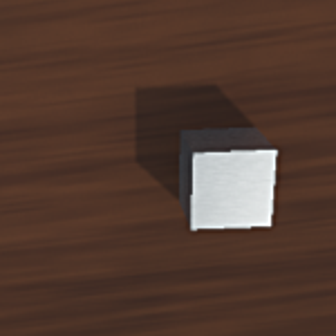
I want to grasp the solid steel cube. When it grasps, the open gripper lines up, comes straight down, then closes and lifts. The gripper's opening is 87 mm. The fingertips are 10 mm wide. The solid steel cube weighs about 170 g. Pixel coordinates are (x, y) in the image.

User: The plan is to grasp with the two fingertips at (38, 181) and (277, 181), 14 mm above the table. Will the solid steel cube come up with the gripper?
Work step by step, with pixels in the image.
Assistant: Way in: clear.
The fingers overlap it by 14 mm from their tips.
Width at the pads: 28 mm
Once gripped, the pads press on it head-on.
Weight: about 170 g
Center of mass: (224, 176), 2 mm horizontally from the middle of where it's gripped
The pads can hold that.
Answer: Yes.
